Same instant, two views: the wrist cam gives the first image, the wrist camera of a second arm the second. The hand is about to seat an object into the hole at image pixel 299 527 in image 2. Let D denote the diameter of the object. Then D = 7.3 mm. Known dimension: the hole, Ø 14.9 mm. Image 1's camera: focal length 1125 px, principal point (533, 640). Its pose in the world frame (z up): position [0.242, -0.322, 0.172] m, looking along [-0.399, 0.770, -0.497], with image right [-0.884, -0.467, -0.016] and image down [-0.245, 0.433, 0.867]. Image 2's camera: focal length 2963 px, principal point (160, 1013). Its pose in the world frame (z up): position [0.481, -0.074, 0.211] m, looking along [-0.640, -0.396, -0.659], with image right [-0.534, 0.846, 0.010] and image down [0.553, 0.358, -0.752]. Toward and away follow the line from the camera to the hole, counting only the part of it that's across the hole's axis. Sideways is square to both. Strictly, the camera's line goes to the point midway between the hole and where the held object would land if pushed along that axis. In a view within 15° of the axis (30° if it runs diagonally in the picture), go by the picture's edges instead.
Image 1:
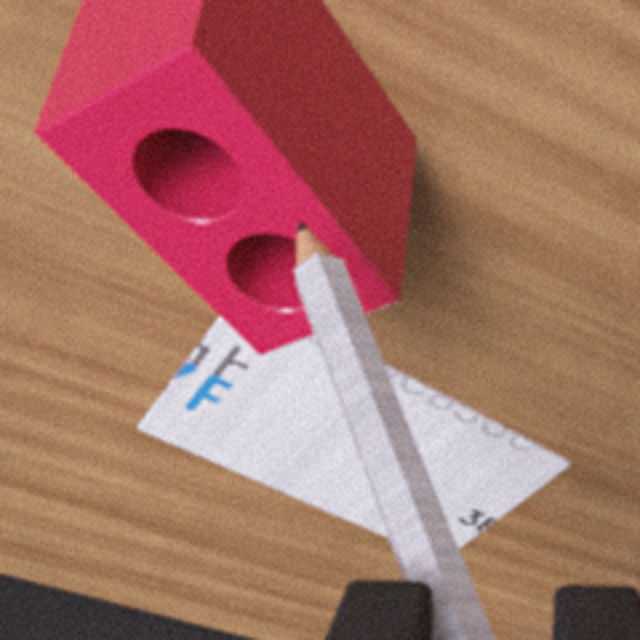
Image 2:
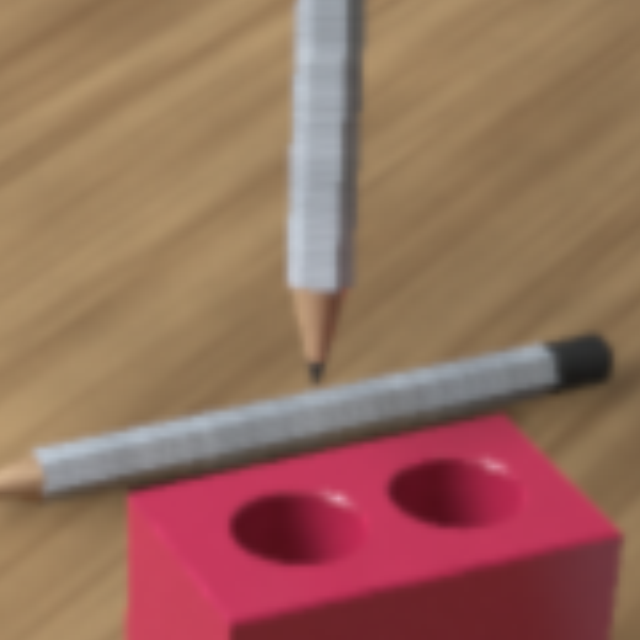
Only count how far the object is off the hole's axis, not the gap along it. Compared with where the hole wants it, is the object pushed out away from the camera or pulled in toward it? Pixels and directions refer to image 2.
Pushed out
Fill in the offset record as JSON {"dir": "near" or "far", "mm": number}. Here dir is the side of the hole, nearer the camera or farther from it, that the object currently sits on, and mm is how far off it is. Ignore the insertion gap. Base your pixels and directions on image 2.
{"dir": "far", "mm": 16.4}
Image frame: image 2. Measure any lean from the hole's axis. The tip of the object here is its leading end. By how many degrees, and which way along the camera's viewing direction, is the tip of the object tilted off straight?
21° toward the camera
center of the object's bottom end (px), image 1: (300, 224)
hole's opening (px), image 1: (188, 177)
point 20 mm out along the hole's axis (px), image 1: (162, 279)
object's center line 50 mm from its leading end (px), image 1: (406, 500)
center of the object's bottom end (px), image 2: (315, 384)
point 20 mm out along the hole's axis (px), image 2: (307, 361)
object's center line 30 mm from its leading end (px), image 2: (327, 101)
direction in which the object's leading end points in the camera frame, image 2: [-0.02, 0.94, 0.35]
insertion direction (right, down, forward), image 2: [-0.01, 0.75, 0.66]
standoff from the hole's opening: 8.2 mm
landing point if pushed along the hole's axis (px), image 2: (312, 449)
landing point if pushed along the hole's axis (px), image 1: (307, 183)
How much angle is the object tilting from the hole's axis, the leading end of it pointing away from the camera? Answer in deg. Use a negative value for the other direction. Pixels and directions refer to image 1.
9
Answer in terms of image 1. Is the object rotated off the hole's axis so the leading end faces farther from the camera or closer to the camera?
farther
